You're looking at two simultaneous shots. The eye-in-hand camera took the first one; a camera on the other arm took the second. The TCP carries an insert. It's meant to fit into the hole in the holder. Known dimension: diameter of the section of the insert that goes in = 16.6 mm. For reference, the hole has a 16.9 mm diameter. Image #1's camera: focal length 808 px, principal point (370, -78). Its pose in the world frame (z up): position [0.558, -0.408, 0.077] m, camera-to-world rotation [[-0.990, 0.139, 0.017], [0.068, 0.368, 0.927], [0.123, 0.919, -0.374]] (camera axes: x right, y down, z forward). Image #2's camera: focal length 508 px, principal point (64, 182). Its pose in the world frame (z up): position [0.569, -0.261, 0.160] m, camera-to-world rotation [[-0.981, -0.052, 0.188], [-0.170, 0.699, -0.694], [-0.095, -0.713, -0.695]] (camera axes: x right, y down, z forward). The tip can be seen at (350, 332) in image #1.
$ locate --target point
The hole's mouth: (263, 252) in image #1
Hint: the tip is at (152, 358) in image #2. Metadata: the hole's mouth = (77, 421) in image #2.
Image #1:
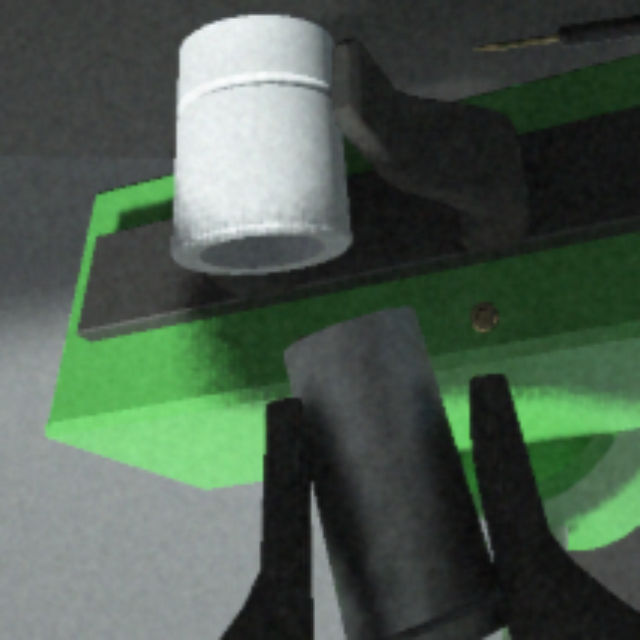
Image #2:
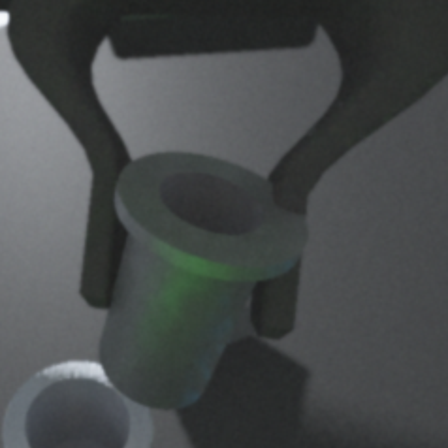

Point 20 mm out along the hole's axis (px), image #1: (267, 426)
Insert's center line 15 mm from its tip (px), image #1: (387, 475)
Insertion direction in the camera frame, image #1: [-0.10, -0.81, 0.58]
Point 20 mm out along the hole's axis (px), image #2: (71, 333)
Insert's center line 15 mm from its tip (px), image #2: (178, 288)
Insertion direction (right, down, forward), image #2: [0.05, 0.86, 0.51]
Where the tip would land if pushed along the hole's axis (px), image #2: (150, 407)
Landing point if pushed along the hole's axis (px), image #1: (342, 233)
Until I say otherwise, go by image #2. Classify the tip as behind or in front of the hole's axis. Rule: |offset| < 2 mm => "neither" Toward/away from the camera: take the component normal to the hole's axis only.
Behind
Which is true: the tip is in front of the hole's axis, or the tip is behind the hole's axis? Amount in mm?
2.9 mm behind
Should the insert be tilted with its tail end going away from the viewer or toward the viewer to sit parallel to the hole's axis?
Away
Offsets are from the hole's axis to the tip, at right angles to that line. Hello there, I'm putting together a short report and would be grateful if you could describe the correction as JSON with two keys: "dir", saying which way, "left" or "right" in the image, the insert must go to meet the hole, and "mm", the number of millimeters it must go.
{"dir": "left", "mm": 11.7}
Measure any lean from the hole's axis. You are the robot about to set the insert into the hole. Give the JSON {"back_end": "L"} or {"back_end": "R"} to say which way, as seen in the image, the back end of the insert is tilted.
{"back_end": "R"}
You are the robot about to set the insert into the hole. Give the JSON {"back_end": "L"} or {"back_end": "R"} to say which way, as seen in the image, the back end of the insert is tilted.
{"back_end": "R"}
